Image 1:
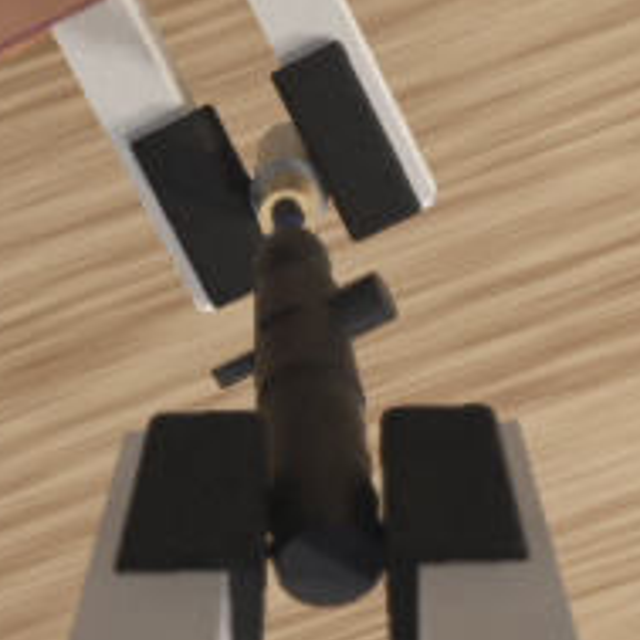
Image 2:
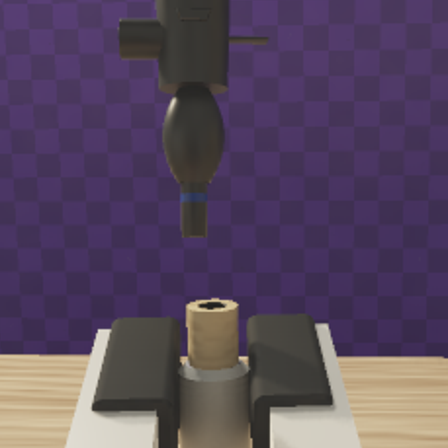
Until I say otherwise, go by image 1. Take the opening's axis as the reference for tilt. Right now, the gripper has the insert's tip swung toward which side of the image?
Left

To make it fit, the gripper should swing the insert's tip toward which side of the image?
Right

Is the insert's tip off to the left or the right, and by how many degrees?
The left, 5°

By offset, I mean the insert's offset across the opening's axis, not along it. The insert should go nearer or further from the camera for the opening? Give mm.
Further, 4.7 mm.

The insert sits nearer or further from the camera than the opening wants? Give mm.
Nearer, 4.7 mm.

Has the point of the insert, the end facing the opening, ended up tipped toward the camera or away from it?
Toward the camera
